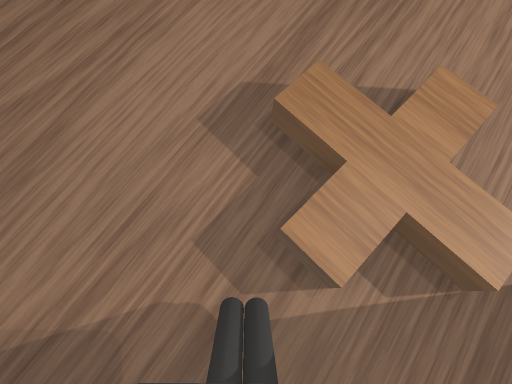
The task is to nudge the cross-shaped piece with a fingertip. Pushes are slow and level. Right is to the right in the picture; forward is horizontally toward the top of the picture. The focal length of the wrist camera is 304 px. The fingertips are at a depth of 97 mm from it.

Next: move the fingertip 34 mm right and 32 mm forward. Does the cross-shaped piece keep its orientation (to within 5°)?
Yes.

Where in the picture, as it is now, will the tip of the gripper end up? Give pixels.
(339, 224)
